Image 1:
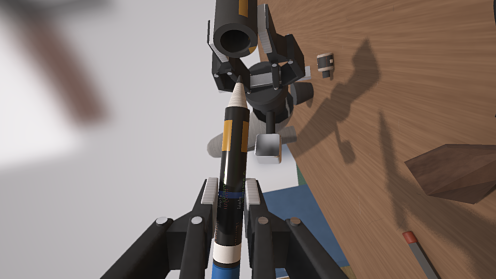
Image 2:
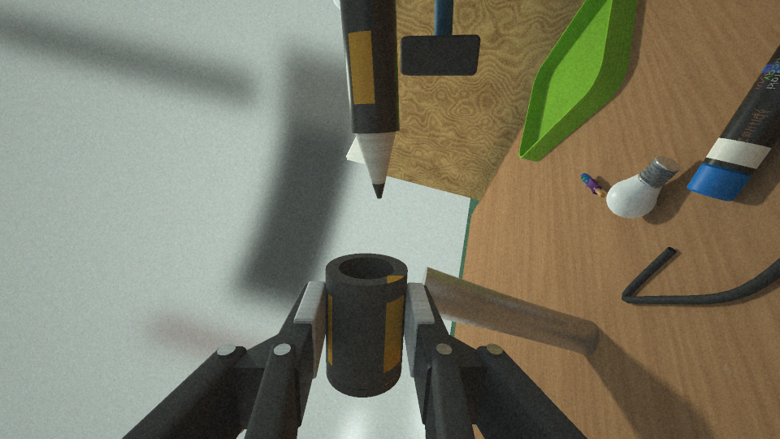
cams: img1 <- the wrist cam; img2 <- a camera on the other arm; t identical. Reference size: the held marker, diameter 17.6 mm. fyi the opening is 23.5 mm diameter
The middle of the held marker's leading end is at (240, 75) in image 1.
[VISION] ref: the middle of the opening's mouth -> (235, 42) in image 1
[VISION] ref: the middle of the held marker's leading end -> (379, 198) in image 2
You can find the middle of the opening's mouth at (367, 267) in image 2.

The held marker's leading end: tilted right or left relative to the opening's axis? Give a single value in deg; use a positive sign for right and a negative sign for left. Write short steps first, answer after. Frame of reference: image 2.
Leading end at (379, 198)
50 mm back along its center line: (371, 54)
If it were straight, that would be at (384, 58)
The difference has a component of 13.6 px left
At about 2.92 px/mm, that's 13.6 / 2.92 = 4.7 mm
Its tail end leans asin(4.7 / 50) = 5° that way, so its leading end points right
Final answer: +5
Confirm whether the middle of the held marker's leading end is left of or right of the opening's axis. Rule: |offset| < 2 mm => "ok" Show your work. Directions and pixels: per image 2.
Leading end at (379, 198), opening at (367, 267)
Gap along the axis ≈ 29.7 mm
Pushed straight in, it lands at (376, 268)
Its miss has a component of 9.7 px right
Scale that way ≈ 2.4 px/mm
Offset = 9.7 / 2.4 = 4.0 mm
Final answer: Right
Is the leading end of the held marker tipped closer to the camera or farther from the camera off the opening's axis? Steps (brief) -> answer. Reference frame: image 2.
If it were straight, the held marker would be seen about 81° from end-on
It's seen about 73° from end-on
Its tail end leans 81 - 73 = 8° closer to the camera, so its leading end points farther from the camera
Final answer: Farther
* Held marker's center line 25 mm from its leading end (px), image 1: (237, 109)
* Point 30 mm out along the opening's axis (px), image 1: (234, 76)
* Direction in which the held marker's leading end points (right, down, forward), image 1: [0.06, -0.99, 0.13]
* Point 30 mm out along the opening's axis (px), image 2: (369, 196)
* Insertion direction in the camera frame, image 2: [-0.05, 0.97, 0.23]
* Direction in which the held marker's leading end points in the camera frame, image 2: [0.04, 0.93, 0.37]
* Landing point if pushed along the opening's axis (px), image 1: (241, 42)
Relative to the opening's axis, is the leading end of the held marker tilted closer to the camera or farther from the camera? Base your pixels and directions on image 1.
Closer
